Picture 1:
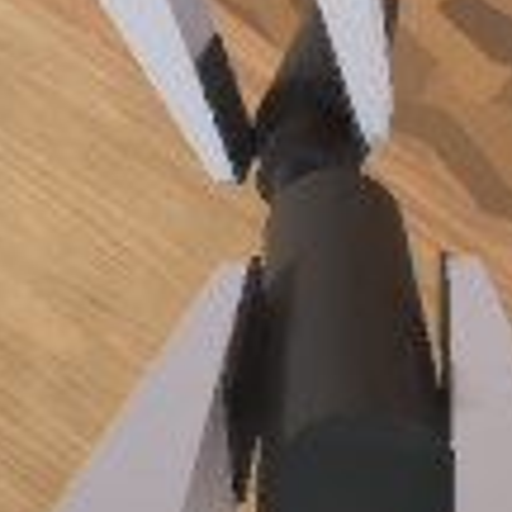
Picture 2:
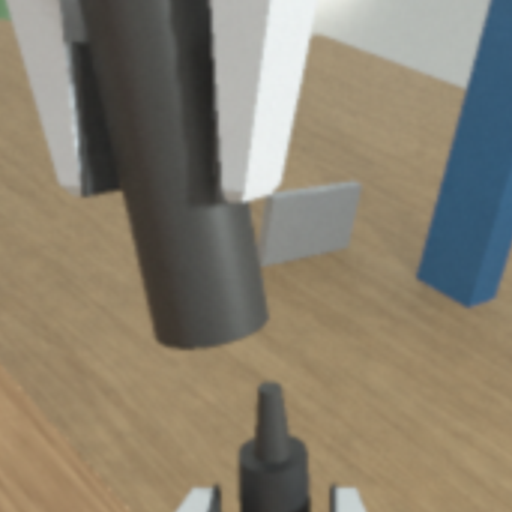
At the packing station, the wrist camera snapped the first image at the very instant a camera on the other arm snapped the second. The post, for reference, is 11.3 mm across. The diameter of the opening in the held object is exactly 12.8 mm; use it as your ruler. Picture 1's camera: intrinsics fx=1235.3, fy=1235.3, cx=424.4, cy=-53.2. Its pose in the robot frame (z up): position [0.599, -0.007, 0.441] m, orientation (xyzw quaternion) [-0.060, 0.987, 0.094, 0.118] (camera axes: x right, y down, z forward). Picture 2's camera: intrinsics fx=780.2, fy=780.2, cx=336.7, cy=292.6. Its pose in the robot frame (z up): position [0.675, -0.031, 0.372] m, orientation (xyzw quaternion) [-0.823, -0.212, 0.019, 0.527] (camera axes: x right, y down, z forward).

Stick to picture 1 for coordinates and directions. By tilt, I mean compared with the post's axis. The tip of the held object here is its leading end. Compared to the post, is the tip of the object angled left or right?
Left.
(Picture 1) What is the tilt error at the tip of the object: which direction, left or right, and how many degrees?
Left, 8°
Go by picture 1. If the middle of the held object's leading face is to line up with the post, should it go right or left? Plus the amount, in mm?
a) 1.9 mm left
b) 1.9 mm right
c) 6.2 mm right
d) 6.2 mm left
d
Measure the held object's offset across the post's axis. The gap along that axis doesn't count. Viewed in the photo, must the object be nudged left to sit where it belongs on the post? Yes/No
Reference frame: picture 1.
Yes
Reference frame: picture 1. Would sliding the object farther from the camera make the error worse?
No
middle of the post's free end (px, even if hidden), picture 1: [283, 214]
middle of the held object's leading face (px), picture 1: [334, 232]
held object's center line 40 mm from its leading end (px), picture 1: [355, 457]
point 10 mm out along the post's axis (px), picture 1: [270, 251]
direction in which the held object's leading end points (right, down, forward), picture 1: [-0.11, -0.23, 0.97]
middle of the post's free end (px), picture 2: [269, 387]
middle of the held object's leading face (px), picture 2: [212, 327]
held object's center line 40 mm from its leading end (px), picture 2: [150, 18]
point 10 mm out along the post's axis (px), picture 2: [266, 322]
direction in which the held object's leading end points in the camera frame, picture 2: [0.14, 0.94, 0.31]
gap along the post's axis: 9.3 mm
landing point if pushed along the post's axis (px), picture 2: [217, 387]
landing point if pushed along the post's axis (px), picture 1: [342, 199]
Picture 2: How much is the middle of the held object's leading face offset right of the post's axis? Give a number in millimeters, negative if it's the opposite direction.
-7.3
